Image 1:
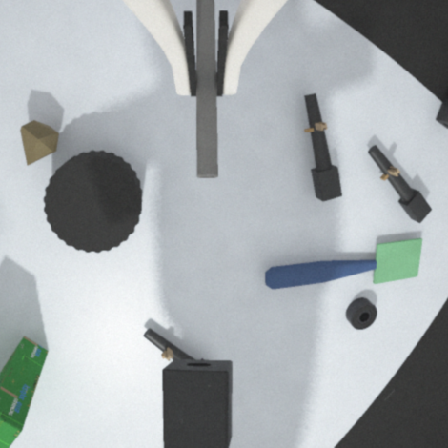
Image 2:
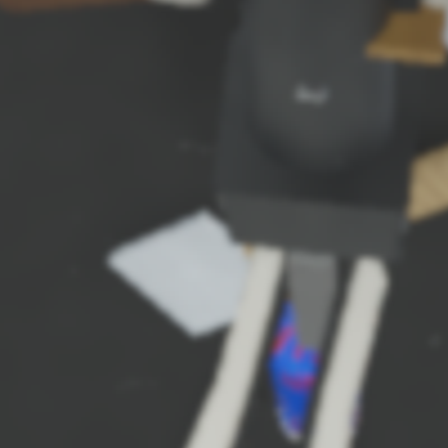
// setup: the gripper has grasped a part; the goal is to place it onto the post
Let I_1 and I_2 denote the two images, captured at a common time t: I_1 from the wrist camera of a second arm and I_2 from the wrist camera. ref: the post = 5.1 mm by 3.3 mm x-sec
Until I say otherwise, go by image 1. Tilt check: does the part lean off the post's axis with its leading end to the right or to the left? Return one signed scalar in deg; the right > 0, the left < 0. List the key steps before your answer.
Leading end at (198, 364)
10 mm back along its center line: (198, 406)
If it were straight, that would be at (198, 406)
The difference has a component of 0.0 px to the left
At about 4.46 px/mm, that's 0.0 / 4.46 = 0.0 mm
Its back end leans asin(0.0 / 10) = 0° that way
Answer: 0

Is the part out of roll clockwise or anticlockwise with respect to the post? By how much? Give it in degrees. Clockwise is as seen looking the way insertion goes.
Anticlockwise, 8°

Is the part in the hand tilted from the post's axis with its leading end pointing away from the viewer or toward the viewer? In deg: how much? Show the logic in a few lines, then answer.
If it were straight, the part would be seen about 101° from end-on
It's seen about 101° from end-on
Its back end leans 101 - 101 = 0°
Answer: 0°

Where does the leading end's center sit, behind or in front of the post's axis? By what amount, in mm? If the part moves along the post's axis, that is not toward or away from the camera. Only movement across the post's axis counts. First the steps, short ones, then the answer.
Leading end at (198, 364), post at (207, 176)
Gap along the axis ≈ 43.3 mm
Pushed straight on, it lands at (198, 173)
Its miss has a component of 3.0 px toward the viewer
Scale that way ≈ 1.09 px/mm
Offset = 3.0 / 1.09 = 2.8 mm
Answer: In front, 2.8 mm
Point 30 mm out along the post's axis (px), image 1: (208, 305)
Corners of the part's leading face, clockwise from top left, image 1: (161, 369), (173, 358), (232, 360), (227, 371)
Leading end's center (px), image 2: (321, 180)
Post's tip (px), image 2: (310, 248)
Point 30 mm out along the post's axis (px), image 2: (306, 180)
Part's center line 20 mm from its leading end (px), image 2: (320, 115)
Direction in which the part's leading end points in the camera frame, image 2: [0.06, 0.04, 1.00]
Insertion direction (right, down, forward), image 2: [0.06, 0.04, 1.00]
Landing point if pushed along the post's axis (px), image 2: (323, 279)

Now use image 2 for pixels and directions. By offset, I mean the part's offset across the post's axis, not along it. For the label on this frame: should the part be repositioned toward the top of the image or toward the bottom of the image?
Top

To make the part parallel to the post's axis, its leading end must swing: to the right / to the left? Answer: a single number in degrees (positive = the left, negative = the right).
0

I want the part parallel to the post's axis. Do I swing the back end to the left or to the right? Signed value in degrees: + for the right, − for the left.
0
